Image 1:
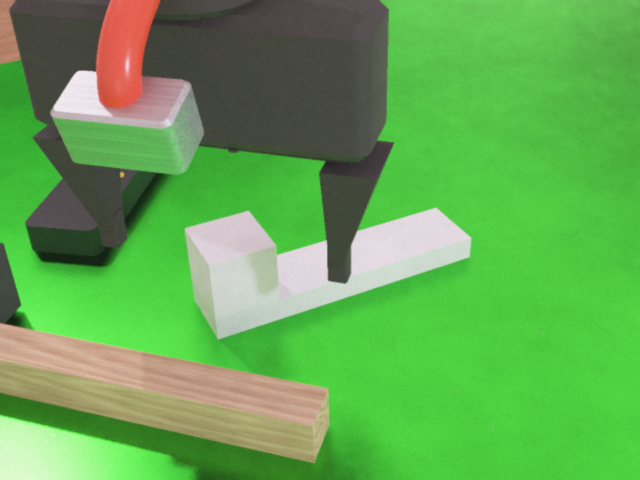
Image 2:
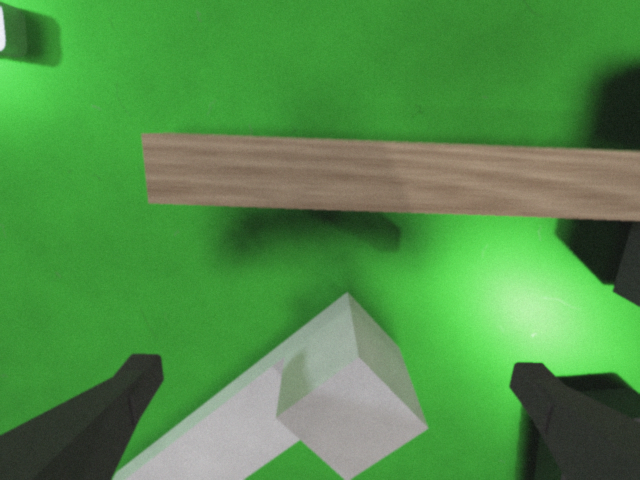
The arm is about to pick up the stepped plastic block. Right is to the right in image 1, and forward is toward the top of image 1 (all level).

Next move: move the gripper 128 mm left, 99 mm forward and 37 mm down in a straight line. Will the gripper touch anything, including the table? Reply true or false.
true
